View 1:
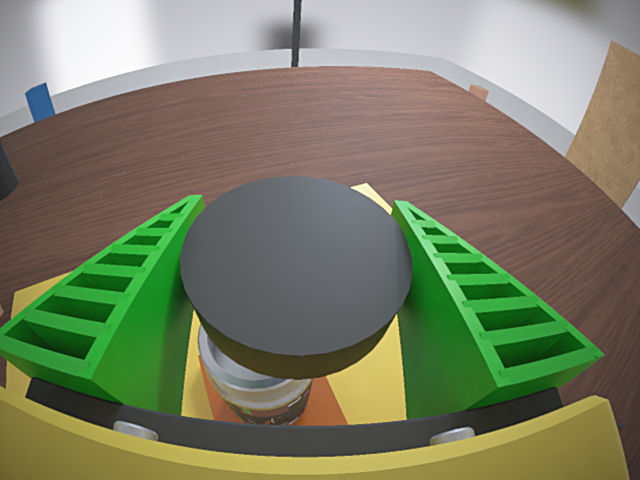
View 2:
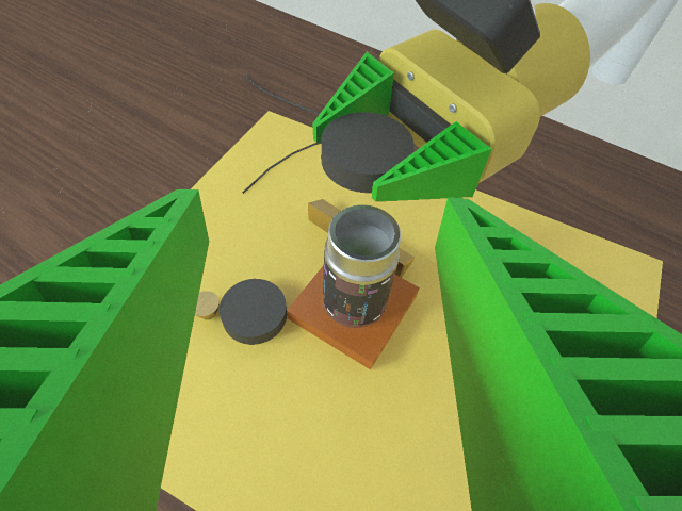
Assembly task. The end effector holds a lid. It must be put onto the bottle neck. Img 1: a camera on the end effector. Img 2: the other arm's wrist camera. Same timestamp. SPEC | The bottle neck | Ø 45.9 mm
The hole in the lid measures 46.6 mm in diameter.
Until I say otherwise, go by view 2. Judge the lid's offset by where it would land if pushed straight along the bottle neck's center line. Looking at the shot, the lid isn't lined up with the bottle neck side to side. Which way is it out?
Left

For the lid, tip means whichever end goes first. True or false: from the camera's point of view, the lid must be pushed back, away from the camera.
False
